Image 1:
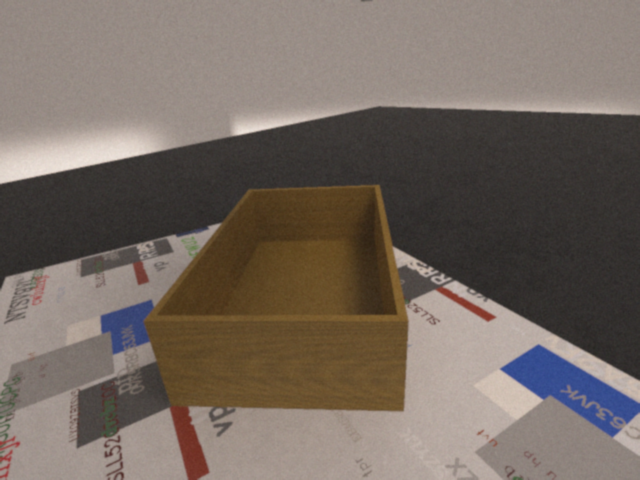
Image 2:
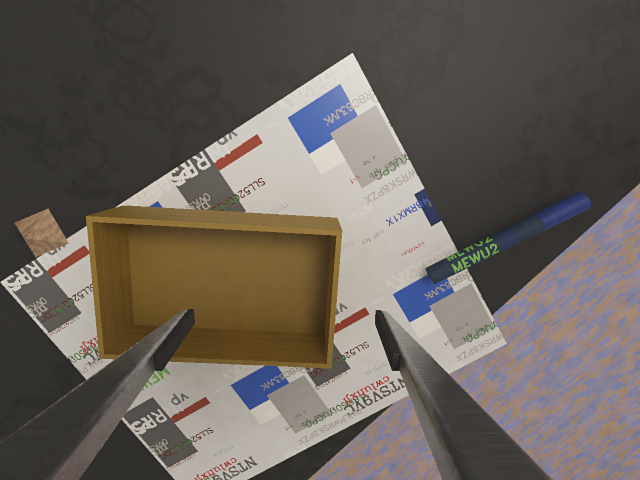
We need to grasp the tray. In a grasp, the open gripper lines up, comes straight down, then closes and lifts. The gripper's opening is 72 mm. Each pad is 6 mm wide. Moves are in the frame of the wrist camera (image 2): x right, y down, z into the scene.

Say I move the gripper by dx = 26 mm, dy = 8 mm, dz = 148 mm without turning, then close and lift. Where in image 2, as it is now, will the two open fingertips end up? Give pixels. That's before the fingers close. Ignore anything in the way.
[290, 286] and [378, 287]

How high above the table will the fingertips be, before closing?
28 mm

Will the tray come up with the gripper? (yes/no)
yes

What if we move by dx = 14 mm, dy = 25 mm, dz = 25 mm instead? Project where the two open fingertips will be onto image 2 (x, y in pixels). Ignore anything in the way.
[242, 358] and [395, 358]

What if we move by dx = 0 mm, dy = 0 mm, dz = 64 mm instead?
[233, 292] and [358, 293]

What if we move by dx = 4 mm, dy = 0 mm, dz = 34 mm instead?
[227, 301] and [373, 302]

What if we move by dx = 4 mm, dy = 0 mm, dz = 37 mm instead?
[228, 300] and [372, 301]
